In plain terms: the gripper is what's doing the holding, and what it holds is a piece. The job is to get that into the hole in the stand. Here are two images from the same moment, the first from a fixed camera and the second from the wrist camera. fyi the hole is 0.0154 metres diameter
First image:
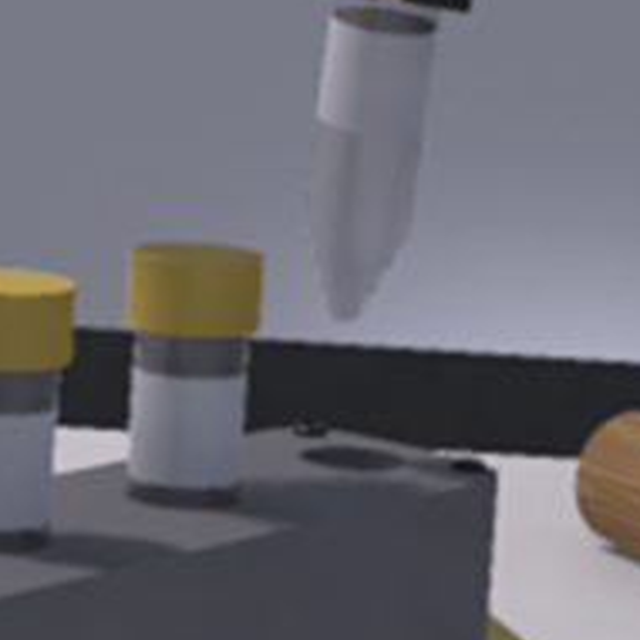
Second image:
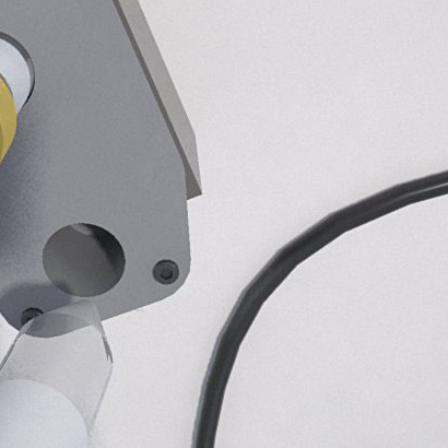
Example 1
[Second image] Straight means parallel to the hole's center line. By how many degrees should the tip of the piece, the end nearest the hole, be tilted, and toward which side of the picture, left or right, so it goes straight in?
9° to the left

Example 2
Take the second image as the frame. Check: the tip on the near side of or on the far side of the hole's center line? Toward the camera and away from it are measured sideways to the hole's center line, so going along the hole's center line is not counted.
near side

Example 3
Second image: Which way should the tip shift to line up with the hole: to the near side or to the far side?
far side

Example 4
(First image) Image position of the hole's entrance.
(354, 458)

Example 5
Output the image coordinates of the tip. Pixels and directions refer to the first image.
(342, 317)

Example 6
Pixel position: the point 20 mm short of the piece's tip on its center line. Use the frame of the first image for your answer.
(362, 179)

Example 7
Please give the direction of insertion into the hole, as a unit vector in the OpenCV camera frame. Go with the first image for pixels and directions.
[-0.06, 0.99, 0.11]

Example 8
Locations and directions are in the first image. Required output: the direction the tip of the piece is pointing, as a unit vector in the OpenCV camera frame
[-0.13, 0.96, 0.24]

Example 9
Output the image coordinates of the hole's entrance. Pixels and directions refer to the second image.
(83, 260)

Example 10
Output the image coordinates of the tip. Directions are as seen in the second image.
(85, 309)

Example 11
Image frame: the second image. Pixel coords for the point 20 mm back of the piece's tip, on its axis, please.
(49, 387)

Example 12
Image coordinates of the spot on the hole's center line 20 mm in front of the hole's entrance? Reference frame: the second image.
(71, 321)

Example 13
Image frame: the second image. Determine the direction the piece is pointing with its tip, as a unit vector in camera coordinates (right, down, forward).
[0.20, -0.33, 0.92]

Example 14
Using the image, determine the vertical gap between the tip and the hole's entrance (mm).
19 mm

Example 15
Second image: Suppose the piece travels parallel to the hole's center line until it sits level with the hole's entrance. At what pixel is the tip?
(96, 251)

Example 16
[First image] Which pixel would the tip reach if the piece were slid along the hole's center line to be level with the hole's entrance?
(333, 455)

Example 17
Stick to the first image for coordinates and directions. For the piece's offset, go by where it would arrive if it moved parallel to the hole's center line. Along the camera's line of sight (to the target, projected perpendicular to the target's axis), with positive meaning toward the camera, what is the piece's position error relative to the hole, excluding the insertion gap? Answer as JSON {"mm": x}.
{"mm": -1}

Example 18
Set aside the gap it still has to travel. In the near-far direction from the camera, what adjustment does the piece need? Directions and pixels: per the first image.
Move it nearer the camera.
